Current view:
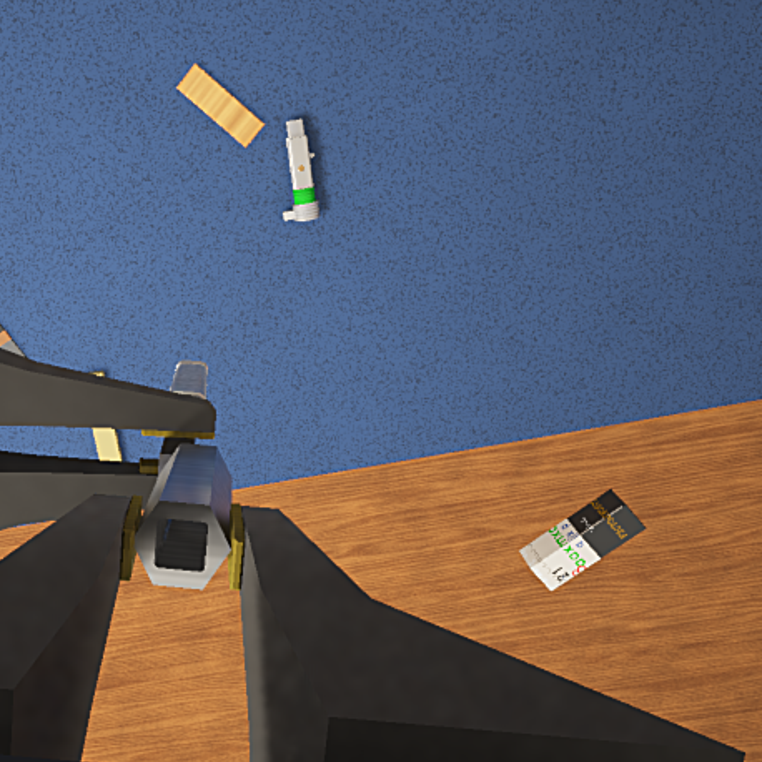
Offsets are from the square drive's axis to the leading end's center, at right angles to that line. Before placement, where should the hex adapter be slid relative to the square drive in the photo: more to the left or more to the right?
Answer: It should be slid more to the left.
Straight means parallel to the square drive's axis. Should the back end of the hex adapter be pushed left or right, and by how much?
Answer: Right, 2°
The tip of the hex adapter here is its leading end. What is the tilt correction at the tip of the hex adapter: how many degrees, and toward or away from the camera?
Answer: 2° toward the camera
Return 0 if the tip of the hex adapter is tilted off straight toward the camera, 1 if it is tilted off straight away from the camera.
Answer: 1
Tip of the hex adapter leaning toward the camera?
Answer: No
